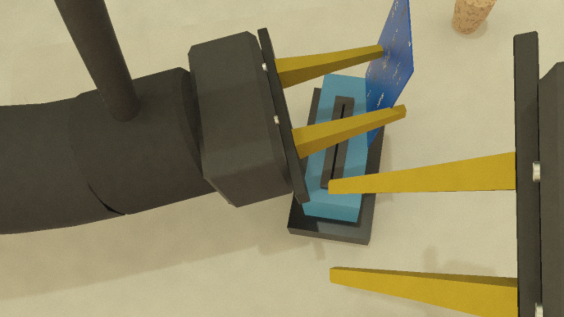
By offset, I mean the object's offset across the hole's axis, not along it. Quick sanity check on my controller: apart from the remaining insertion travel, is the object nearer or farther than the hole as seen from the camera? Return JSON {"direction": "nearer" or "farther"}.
{"direction": "farther"}
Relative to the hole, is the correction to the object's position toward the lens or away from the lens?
Toward the lens
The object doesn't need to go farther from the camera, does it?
No, it doesn't.
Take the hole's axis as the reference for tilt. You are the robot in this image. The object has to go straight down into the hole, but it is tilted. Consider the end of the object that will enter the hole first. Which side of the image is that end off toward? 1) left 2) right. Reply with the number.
1
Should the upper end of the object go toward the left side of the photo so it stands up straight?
Yes
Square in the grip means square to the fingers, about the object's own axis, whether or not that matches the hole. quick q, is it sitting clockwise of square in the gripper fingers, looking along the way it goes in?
yes
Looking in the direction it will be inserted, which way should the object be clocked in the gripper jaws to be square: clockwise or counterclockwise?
Counterclockwise
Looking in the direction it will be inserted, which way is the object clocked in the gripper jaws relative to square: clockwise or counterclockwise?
Clockwise
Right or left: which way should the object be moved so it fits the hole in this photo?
left
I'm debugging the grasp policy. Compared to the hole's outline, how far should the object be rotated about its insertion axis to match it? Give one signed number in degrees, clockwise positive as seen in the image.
9.2°
